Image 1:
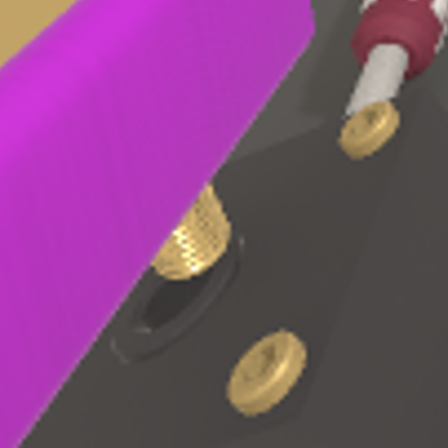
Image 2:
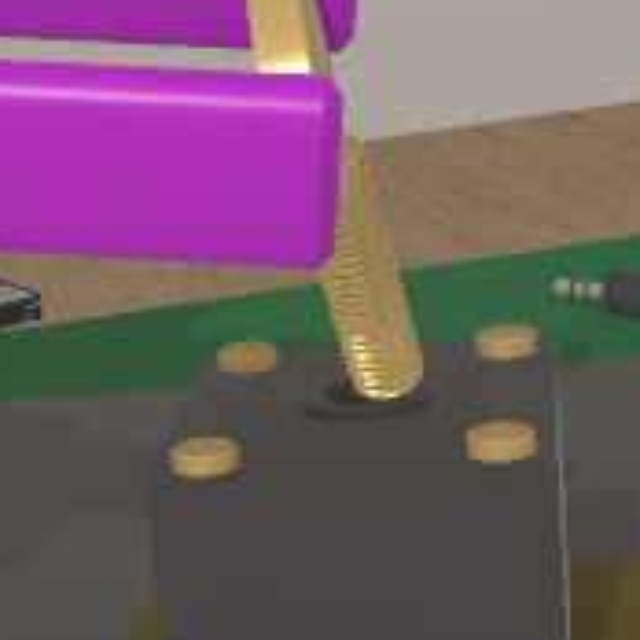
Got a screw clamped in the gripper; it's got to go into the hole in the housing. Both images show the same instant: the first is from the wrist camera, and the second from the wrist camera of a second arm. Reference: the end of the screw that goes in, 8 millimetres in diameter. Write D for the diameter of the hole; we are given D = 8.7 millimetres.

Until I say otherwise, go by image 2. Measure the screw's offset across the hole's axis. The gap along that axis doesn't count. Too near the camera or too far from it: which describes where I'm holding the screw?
Too near the camera.

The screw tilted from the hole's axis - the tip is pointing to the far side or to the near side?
far side

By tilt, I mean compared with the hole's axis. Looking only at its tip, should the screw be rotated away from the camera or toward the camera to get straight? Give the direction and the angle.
Toward the camera, 24°

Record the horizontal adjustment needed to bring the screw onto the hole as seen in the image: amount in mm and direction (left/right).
2.5 mm left

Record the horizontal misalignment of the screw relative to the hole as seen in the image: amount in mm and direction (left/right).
2.5 mm right

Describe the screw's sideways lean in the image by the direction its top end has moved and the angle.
Left, 10°
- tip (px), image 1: [192, 246]
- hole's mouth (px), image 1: [174, 288]
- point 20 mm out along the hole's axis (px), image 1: [50, 166]
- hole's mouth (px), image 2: [366, 390]
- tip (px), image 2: [389, 376]
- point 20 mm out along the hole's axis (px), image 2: [352, 210]
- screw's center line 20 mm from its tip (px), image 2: [346, 231]
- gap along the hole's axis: 2.2 mm
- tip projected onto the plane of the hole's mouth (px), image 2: [390, 395]
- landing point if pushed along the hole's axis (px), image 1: [205, 259]

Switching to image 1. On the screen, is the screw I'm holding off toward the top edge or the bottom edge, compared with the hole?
top

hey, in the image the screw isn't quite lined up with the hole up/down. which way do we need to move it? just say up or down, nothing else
down
